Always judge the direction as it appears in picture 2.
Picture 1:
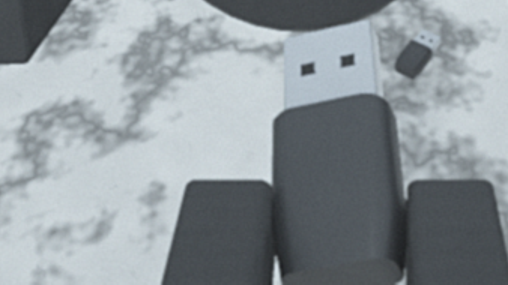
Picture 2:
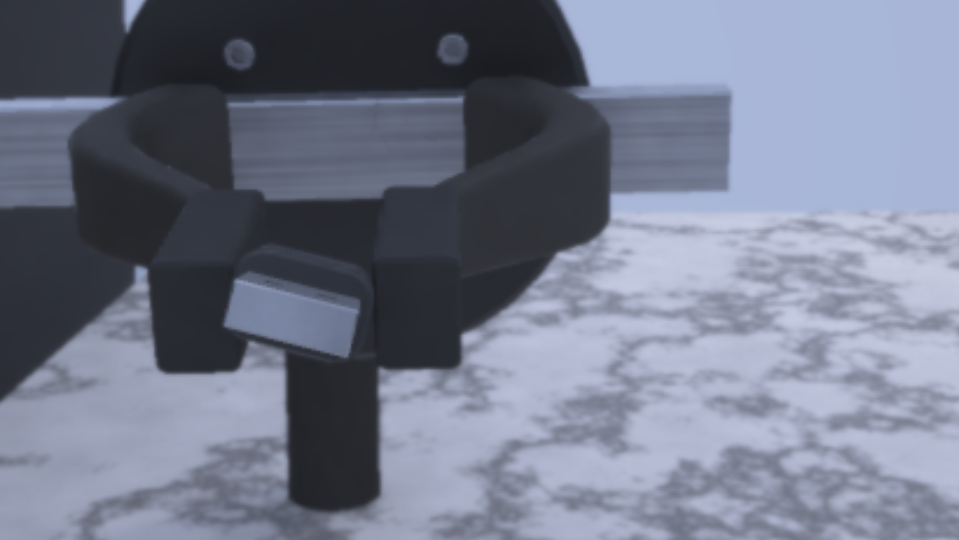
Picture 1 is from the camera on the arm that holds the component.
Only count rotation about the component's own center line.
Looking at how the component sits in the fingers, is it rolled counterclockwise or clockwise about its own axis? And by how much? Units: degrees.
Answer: Clockwise, 16 deg

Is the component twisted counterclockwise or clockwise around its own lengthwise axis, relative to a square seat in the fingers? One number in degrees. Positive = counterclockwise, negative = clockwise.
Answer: -16
